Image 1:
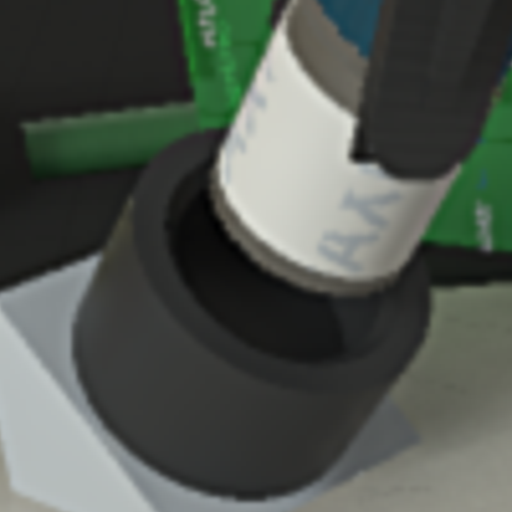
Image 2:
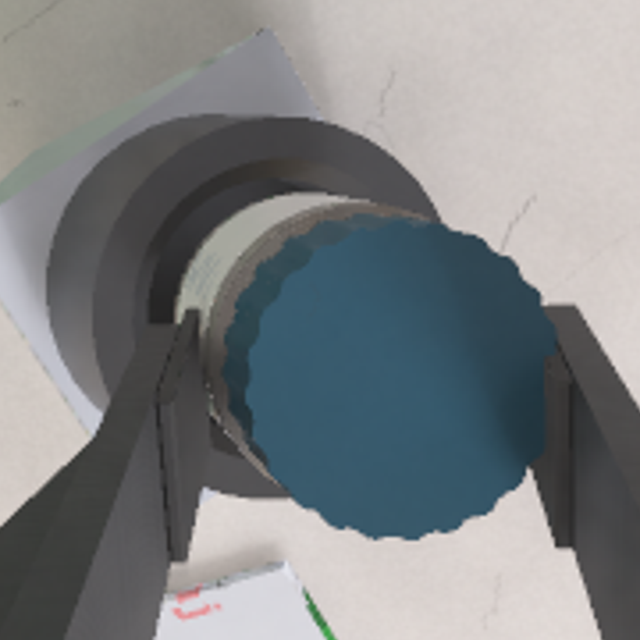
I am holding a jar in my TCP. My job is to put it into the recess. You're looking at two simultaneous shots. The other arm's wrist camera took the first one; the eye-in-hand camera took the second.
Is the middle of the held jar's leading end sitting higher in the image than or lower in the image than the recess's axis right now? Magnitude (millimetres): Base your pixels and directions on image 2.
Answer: 0 mm

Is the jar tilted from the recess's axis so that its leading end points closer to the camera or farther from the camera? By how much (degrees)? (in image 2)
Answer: 8° farther

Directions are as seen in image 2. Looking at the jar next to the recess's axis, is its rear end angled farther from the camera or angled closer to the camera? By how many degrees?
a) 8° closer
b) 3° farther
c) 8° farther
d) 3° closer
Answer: a

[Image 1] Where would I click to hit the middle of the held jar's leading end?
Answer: (303, 229)

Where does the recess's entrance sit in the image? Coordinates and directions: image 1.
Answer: (287, 257)

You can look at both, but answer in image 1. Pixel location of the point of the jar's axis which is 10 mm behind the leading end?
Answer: (336, 165)

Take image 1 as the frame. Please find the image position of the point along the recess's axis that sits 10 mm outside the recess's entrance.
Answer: (319, 205)

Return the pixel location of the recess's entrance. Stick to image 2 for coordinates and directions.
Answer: (280, 312)

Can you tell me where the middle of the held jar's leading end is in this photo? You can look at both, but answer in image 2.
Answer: (297, 319)

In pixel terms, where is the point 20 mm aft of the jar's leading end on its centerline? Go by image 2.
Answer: (339, 344)

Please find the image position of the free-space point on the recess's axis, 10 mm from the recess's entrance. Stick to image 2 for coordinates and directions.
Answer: (314, 325)

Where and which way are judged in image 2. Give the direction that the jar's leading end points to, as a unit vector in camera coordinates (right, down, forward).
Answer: [-0.12, -0.17, 0.98]

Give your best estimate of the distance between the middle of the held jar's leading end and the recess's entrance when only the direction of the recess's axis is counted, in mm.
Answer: 5

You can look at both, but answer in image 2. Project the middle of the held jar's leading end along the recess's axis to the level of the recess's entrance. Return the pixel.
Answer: (279, 312)

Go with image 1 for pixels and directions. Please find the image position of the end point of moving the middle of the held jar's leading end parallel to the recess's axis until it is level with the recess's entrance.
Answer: (287, 256)
